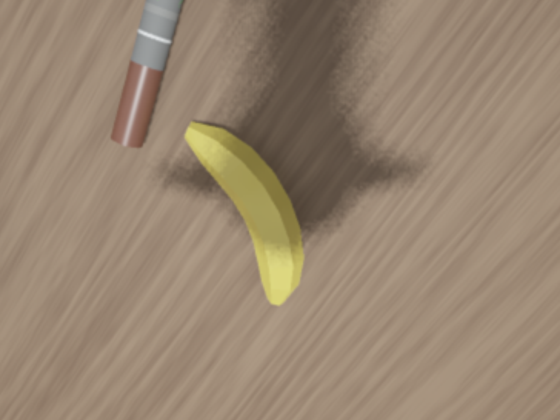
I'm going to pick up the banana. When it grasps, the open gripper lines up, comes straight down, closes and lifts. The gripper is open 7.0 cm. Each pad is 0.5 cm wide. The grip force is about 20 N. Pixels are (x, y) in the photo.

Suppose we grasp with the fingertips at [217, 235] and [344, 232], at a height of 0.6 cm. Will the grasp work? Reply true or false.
true
